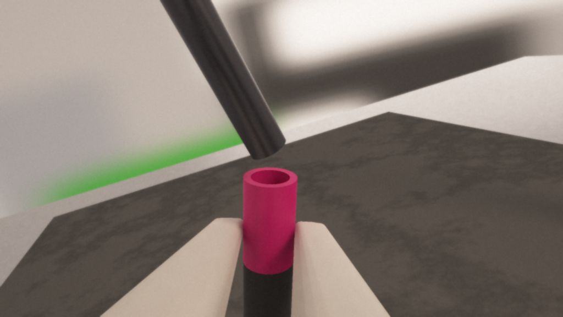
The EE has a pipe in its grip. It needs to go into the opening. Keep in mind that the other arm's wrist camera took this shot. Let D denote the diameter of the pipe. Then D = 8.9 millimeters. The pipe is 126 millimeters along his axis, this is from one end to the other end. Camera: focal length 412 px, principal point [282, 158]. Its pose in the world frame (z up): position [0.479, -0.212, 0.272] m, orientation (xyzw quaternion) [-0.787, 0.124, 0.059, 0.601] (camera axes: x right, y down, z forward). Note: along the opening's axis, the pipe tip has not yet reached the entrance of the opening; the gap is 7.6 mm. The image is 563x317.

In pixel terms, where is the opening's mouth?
[270, 176]
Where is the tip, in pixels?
[268, 148]
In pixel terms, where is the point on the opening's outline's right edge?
[290, 177]
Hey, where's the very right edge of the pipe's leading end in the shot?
[286, 140]
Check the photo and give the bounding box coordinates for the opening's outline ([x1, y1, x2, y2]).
[250, 169, 289, 184]
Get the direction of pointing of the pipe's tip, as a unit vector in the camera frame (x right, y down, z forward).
[0.44, 0.80, 0.40]
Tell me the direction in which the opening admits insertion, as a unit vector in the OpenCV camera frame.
[-0.03, 0.95, 0.32]
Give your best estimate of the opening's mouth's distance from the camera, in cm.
9.8 cm
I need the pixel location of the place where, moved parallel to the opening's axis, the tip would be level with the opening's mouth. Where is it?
[268, 179]
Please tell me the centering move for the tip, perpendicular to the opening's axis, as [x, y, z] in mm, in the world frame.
[0.7, 1.3, -0.1]
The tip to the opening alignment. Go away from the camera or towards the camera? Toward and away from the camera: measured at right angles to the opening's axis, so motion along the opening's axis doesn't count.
away
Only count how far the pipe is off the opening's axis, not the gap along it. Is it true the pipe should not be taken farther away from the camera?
No
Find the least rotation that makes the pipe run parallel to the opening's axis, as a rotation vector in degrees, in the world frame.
[-3, 29, 3]
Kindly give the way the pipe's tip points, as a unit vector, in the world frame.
[0.23, 0.14, -0.96]
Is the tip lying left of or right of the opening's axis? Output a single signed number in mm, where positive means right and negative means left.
-0.5
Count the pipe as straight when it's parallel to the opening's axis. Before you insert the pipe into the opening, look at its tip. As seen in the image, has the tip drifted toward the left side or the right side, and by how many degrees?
The right side, 28 degrees
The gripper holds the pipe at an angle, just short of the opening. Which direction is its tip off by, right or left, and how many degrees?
Right, 28 degrees
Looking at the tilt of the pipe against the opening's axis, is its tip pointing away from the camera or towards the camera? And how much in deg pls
away, 7°
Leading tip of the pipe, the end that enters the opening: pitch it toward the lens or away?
Toward the lens
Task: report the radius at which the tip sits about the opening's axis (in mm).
1.5 mm
